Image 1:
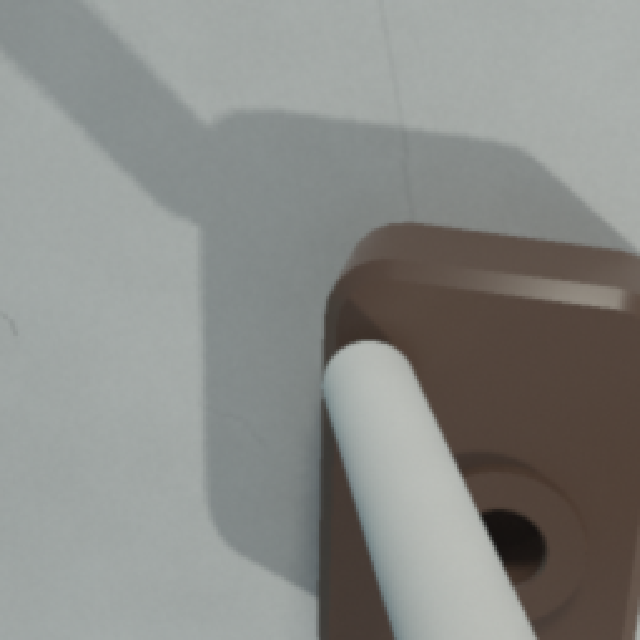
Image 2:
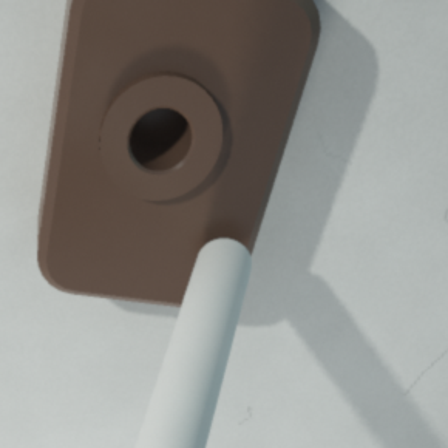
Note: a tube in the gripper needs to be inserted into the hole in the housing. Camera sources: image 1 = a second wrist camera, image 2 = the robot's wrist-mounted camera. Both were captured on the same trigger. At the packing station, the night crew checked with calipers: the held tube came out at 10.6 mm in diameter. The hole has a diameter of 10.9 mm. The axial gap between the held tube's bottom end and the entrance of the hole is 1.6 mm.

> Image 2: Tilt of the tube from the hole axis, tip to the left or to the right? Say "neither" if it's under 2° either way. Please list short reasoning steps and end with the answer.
Tip at [224, 264]
50 mm back along its center line: [175, 430]
If it were straight, that would be at [266, 426]
The difference has a component of 89.4 px to the left
At about 6.52 px/mm, that's 89.4 / 6.52 = 13.7 mm
Its tail end leans asin(13.7 / 50) = 16° that way, so its tip points to the right
Final answer: right

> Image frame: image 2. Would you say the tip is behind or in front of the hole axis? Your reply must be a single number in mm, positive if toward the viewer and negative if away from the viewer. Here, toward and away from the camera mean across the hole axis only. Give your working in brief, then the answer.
Image 2: tip at [224, 264], hole at [161, 141]
Image 1: tip at [369, 385], hole at [500, 550]
Let g be the gap along the axis, d the offset away from image 2's camera, and s the offset to the right in image 2
s ≈ 6.0 mm
In image 2 it looks 24.1 mm out along the axis: 0.39 g + 0.92 d - 0.04 s = 24.1
In image 1 it looks -16.2 mm out along the axis: 0.48 g - 0.76 d + 0.44 s = -16.2
Solving: g = 1.6 mm, d = 25.8 mm
Final answer: -25.8
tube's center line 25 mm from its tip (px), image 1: [398, 464]
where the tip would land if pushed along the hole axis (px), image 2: [223, 259]
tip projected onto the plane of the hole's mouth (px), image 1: [371, 380]
